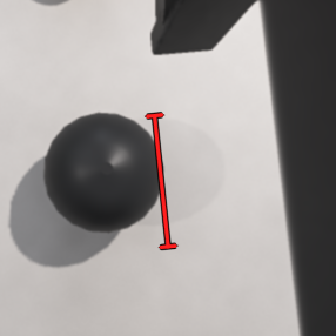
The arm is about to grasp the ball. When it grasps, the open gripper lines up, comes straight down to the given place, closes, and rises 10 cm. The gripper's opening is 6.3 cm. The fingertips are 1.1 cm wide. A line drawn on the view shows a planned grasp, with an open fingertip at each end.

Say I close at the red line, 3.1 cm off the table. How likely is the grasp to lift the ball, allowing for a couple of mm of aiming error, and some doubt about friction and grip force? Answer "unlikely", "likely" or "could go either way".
unlikely
